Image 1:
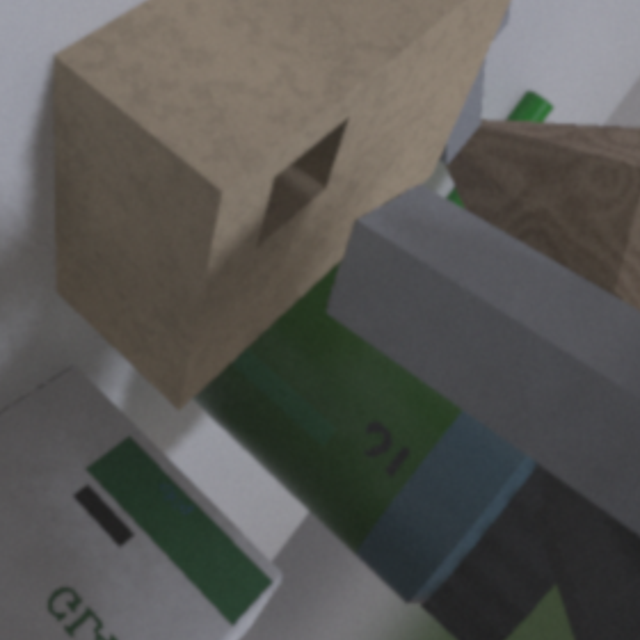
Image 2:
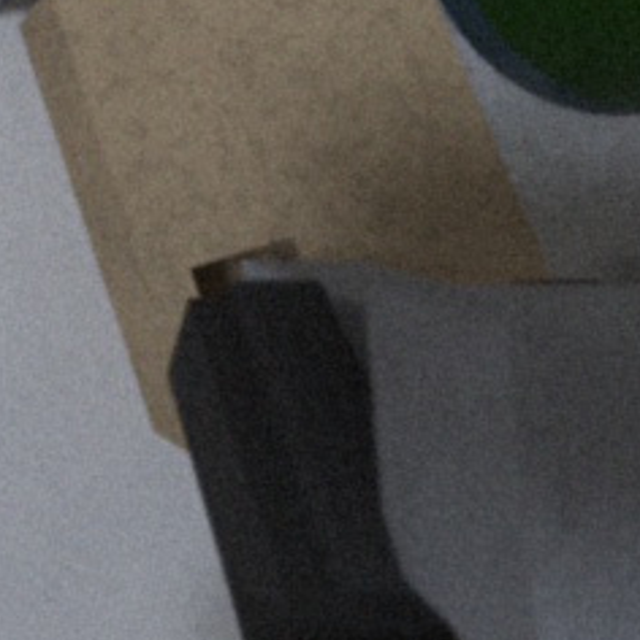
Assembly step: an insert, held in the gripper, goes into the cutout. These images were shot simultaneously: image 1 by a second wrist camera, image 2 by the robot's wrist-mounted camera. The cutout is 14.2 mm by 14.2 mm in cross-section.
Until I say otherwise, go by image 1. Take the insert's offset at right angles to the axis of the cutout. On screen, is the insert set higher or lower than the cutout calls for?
lower
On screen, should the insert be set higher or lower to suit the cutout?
higher
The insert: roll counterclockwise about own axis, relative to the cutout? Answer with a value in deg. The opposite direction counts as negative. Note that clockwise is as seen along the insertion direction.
-16
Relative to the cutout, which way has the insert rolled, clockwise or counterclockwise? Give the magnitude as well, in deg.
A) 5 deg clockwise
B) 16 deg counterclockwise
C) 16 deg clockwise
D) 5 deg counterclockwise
C
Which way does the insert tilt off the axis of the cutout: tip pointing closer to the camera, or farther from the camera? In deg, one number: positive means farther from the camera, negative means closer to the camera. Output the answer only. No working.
+8
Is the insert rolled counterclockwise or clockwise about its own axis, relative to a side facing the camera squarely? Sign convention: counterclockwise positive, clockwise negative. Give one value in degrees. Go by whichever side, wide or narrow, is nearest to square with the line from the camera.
+36
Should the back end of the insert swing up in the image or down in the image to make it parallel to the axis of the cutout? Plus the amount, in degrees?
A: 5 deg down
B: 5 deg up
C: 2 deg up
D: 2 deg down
A
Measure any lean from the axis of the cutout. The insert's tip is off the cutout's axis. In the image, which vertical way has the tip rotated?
Down
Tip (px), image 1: x=369, y=244
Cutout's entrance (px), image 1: x=302, y=183
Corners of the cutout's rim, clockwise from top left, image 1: x=274, y=177, x=350, y=115, x=326, y=188, x=255, y=249
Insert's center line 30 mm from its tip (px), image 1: x=616, y=402
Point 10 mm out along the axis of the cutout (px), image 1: x=367, y=233
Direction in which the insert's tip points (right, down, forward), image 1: [-0.71, -0.45, 0.54]
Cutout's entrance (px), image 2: x=260, y=306
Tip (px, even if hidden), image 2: x=302, y=316
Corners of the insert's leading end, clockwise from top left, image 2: x=246, y=264, x=351, y=265, x=359, y=369, x=253, y=367
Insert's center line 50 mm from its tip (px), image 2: x=487, y=407
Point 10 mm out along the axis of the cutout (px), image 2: x=292, y=312
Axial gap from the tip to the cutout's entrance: 11.0 mm
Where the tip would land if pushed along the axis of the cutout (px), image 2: x=266, y=310
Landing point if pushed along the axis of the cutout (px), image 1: x=297, y=189
